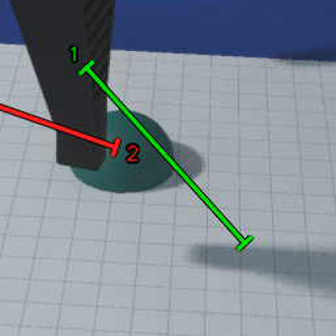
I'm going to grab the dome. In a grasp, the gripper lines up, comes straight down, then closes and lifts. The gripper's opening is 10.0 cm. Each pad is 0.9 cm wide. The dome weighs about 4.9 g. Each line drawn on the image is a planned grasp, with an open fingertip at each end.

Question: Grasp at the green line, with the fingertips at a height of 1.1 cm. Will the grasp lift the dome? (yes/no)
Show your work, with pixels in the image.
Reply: Open fingertips: (86, 67) and (244, 243)
Way in: clear.
The fingers overlap it by 0.5 cm from their tips.
They meet a corner or a slope.
That's too steep for friction to hold.
Answer: no
